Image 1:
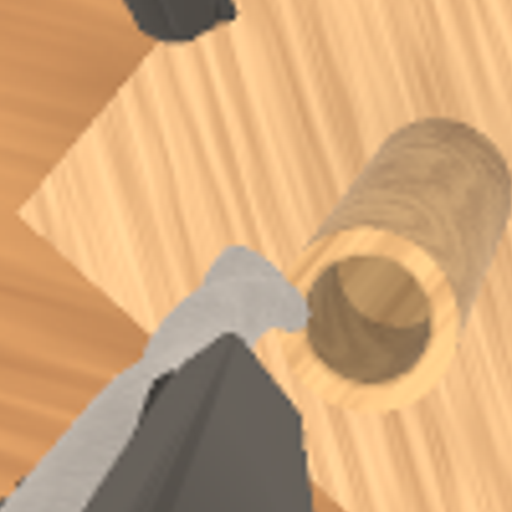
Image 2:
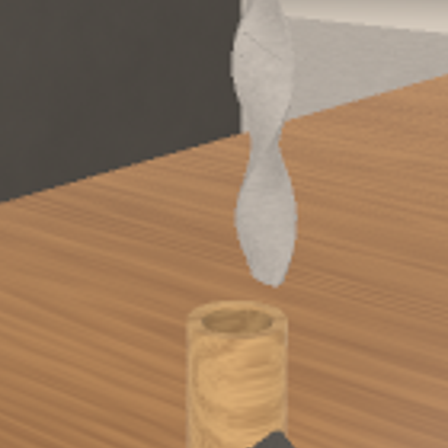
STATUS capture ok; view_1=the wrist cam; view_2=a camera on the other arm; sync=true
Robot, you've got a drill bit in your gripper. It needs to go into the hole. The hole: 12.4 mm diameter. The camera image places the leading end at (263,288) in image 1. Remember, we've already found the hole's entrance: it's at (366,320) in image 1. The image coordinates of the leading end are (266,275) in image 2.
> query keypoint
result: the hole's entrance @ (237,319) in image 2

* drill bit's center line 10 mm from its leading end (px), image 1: (245,313)
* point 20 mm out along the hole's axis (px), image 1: (334,376)
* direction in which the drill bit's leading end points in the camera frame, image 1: [0.18, 0.02, 0.98]
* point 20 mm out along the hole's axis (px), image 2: (237,210)
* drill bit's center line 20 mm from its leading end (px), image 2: (264,159)
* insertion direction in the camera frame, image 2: [0.00, 0.97, 0.25]
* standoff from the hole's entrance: 11 mm
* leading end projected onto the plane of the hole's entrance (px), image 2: (266,338)
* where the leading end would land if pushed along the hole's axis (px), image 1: (284,260)

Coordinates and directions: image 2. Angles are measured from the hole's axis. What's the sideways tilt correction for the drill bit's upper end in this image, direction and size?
Right, 2°

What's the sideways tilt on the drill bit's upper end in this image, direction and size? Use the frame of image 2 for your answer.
Left, 2°

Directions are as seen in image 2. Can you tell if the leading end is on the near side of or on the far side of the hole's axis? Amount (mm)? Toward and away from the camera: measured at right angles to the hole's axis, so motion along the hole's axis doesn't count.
8 mm to the near side
